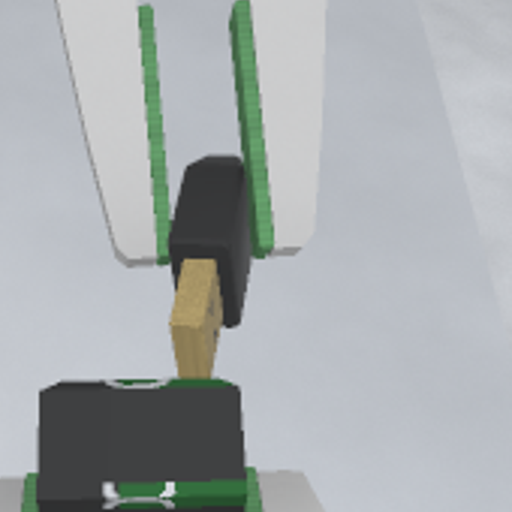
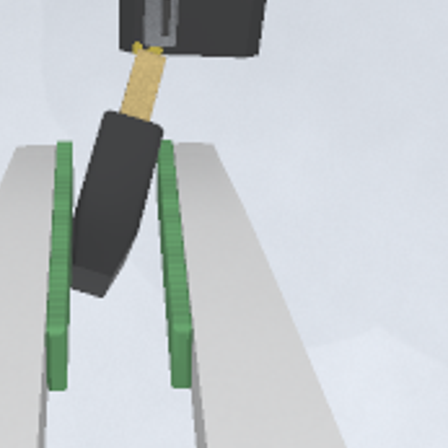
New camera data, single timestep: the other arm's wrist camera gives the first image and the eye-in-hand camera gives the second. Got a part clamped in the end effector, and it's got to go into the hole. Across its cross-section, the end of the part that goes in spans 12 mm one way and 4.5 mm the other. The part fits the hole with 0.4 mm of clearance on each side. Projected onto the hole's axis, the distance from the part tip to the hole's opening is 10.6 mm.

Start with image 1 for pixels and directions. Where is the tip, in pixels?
(190, 353)

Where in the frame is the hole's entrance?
(178, 432)

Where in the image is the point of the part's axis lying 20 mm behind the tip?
(212, 245)

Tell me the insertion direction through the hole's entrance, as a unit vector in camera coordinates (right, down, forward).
[0.04, 0.79, -0.61]

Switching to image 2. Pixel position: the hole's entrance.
(160, 22)

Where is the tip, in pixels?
(147, 68)

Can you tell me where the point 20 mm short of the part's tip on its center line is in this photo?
(113, 190)

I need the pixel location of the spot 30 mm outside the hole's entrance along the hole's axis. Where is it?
(156, 188)

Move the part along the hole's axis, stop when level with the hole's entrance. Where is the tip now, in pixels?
(148, 15)

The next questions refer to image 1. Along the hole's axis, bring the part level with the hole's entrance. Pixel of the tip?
(193, 426)

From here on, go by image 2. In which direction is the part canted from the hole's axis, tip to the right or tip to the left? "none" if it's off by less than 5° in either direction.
Right

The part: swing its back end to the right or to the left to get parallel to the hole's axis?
Right

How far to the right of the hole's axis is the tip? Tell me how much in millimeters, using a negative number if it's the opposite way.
-1.9

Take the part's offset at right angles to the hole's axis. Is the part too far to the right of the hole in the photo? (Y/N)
N

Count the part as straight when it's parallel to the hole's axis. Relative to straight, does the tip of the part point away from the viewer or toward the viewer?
toward
